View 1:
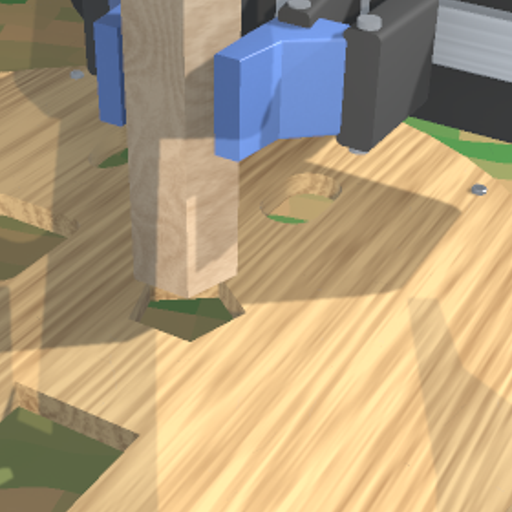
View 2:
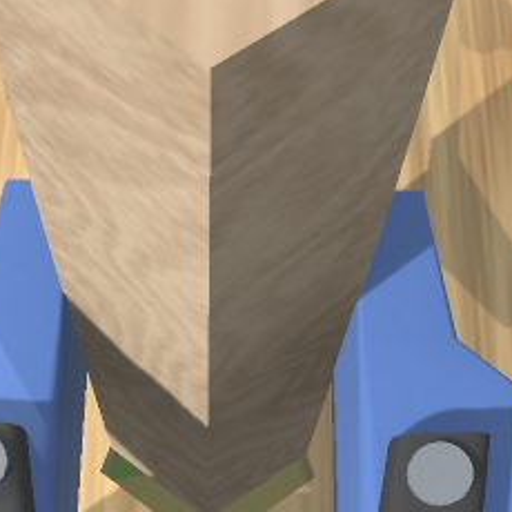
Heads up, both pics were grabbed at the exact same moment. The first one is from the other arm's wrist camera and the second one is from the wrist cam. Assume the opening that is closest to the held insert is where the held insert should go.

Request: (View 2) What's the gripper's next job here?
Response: It's lined up and straight, so slide it straight in.
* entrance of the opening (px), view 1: [186, 304]
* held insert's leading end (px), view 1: [185, 267]
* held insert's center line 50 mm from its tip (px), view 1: [181, 51]
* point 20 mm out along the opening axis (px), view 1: [185, 228]
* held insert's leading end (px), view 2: [209, 421]
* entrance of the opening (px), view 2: [208, 442]
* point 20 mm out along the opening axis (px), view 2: [209, 402]
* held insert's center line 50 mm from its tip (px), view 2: [211, 271]
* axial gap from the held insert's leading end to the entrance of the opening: 10 mm
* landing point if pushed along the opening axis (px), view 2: [209, 440]
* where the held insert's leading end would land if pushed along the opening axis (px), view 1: [185, 304]
